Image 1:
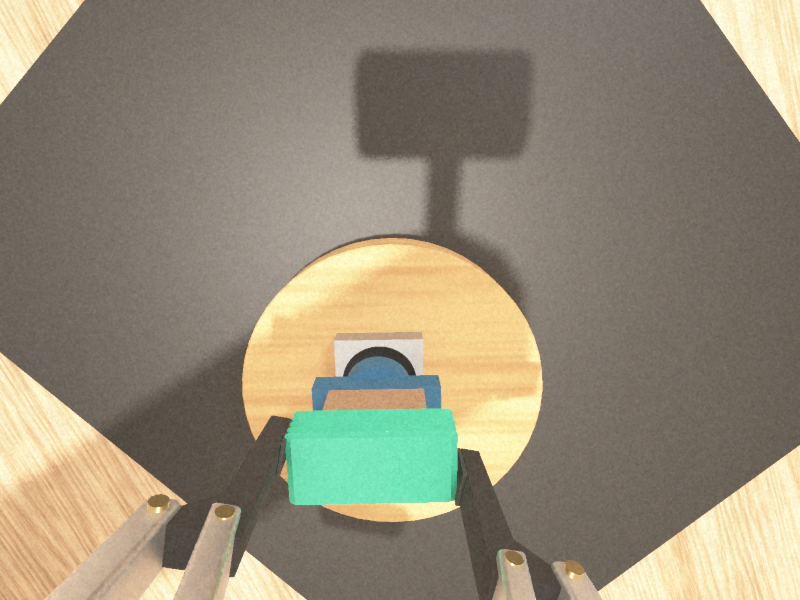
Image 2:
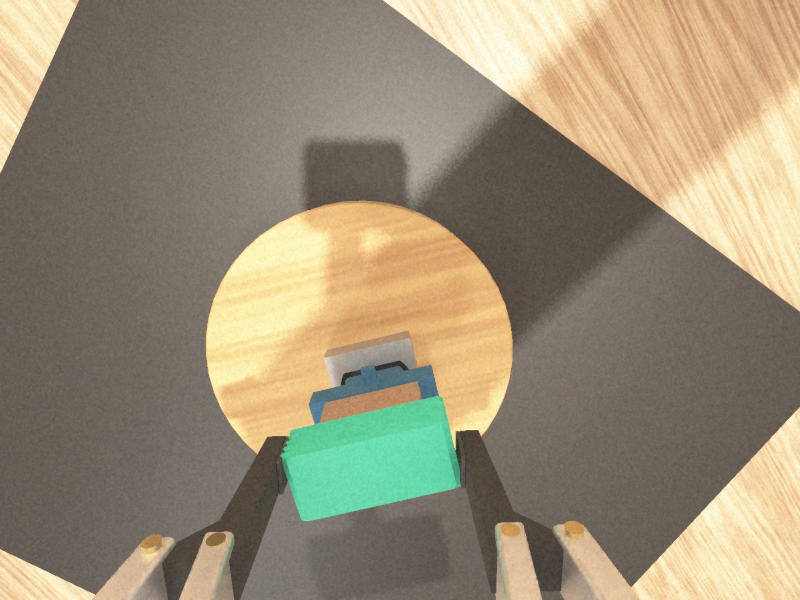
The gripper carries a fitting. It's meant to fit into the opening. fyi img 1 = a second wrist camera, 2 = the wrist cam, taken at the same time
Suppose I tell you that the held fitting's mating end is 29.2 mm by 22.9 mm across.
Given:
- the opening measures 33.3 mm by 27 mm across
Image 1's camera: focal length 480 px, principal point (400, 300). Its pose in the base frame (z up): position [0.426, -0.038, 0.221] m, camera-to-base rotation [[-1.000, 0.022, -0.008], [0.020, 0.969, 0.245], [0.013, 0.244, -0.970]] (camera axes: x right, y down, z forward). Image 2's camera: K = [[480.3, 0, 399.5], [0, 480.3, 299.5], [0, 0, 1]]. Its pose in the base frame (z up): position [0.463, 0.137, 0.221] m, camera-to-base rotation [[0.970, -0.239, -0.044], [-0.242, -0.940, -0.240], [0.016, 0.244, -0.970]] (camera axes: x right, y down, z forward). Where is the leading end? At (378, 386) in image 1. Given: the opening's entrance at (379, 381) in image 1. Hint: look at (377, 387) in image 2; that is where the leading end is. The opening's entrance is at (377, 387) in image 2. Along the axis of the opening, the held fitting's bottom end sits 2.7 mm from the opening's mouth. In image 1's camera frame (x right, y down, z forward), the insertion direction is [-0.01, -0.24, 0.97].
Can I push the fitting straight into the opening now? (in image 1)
Yes. It's lined up and straight, so slide it straight in.
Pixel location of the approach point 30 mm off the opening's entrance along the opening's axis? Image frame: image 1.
(377, 412)
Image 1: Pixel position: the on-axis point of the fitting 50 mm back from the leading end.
(373, 446)
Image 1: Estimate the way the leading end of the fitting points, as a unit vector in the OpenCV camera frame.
[-0.01, -0.24, 0.97]
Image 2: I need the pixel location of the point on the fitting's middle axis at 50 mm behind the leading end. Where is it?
(373, 449)
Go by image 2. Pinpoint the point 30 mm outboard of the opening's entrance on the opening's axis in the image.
(375, 420)
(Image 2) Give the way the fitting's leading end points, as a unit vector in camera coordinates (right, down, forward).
[-0.02, -0.24, 0.97]
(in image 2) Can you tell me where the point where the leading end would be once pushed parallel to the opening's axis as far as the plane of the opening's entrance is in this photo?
(377, 385)
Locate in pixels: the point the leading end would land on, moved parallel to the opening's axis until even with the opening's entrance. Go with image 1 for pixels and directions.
(378, 383)
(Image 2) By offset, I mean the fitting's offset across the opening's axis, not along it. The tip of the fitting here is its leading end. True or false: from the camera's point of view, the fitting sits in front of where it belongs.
True
